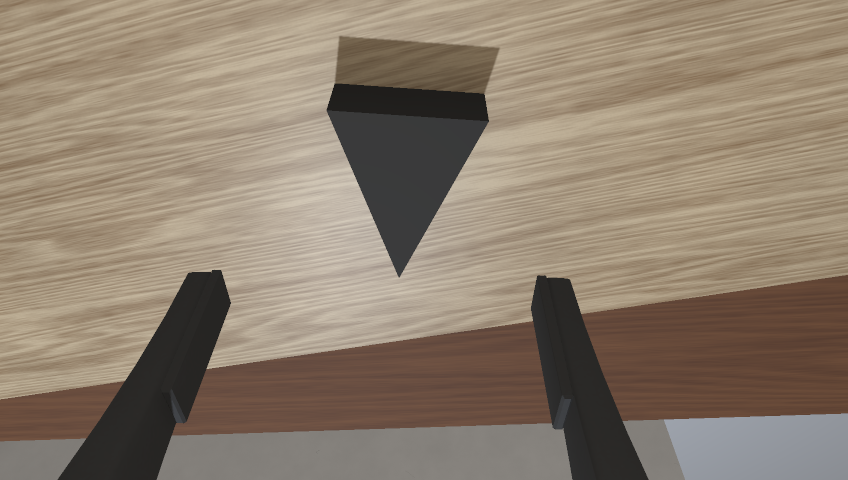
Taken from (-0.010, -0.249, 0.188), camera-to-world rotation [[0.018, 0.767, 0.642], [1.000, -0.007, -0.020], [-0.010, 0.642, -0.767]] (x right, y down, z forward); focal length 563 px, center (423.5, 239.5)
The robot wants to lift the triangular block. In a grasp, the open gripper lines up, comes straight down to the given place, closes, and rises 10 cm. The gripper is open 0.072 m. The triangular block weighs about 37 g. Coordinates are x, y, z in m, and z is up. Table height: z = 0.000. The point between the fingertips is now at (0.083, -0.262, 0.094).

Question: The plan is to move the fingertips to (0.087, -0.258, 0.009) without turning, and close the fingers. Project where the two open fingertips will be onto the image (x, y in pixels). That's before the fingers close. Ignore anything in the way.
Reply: (305, 124) and (508, 128)

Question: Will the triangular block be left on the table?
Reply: No.

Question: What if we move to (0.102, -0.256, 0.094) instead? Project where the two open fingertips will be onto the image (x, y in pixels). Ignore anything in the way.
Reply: (267, 337) and (549, 342)

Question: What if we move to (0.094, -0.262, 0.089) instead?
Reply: (242, 304) and (526, 308)

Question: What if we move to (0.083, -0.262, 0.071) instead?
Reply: (251, 224) and (521, 229)

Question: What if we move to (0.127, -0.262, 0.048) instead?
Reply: (294, 281) and (501, 285)
